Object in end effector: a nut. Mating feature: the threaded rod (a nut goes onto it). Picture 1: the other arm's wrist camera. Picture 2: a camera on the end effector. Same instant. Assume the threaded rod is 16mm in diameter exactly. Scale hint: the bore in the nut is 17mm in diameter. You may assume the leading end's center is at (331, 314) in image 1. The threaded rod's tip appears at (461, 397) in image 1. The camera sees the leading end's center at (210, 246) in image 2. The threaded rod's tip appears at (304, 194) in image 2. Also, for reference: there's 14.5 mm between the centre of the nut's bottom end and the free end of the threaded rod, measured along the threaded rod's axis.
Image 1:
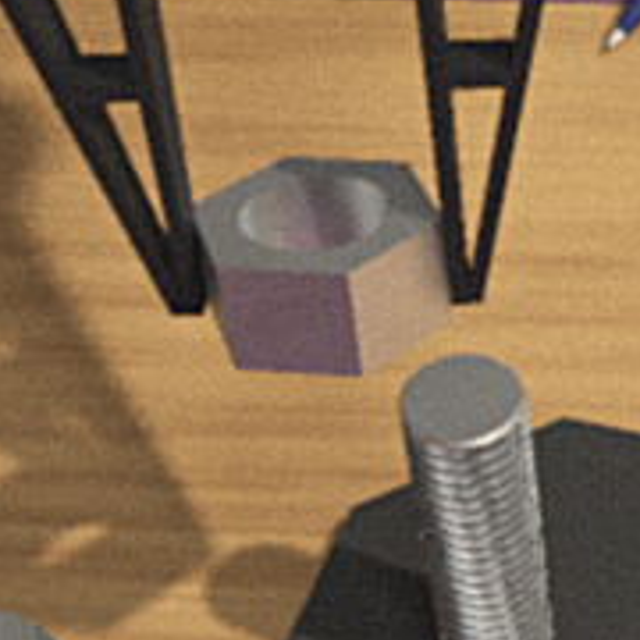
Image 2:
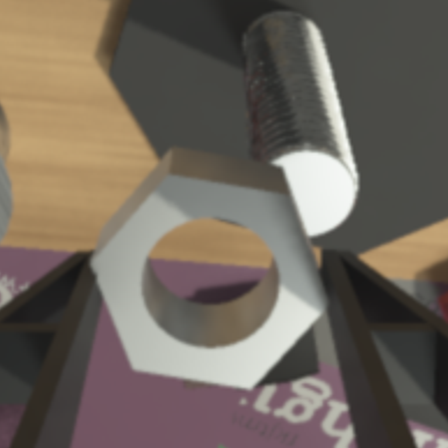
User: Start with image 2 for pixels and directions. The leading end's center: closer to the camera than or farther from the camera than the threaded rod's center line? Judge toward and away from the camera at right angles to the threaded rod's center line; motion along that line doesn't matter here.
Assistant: Closer
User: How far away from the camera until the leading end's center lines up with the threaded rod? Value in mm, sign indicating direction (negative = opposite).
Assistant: 1.9
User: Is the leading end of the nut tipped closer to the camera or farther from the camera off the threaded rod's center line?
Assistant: Farther
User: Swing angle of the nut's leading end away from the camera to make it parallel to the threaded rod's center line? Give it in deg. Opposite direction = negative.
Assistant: -14
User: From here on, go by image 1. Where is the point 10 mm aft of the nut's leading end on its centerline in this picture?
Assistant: (319, 240)
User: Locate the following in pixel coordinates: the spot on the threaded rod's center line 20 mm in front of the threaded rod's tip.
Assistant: (444, 281)
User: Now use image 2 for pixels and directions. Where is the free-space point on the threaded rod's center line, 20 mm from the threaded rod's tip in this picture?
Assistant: (316, 274)
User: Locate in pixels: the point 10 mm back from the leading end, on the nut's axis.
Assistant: (210, 273)
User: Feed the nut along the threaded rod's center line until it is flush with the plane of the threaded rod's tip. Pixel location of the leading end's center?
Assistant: (210, 190)
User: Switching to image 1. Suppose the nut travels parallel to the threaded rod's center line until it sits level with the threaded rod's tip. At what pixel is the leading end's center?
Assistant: (348, 397)
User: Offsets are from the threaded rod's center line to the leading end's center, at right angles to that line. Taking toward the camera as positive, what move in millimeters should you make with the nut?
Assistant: 3.1 mm
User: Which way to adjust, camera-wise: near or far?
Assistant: Near.
